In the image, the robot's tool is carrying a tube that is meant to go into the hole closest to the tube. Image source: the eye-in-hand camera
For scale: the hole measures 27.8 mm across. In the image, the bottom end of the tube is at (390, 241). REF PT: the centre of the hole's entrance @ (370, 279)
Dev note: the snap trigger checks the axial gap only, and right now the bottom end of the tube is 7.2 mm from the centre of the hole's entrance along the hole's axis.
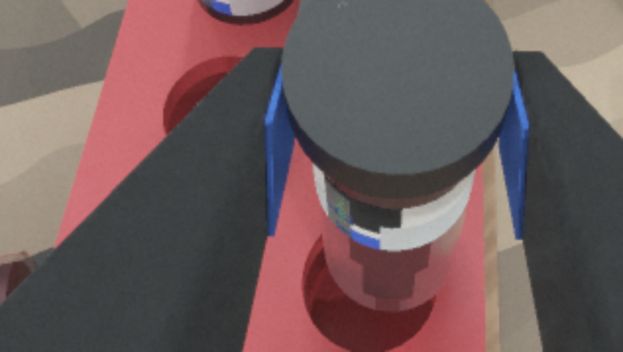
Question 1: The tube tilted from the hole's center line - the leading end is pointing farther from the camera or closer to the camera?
farther
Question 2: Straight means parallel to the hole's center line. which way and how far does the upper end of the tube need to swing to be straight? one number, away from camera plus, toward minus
+2.2°
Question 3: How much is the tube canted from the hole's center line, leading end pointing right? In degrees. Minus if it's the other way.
-0.6
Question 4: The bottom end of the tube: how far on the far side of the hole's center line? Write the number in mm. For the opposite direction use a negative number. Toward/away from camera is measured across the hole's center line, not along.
+5
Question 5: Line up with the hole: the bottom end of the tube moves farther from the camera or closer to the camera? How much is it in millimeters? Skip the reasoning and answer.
5 mm closer
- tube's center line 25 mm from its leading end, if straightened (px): (391, 189)
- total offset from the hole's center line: 7 mm
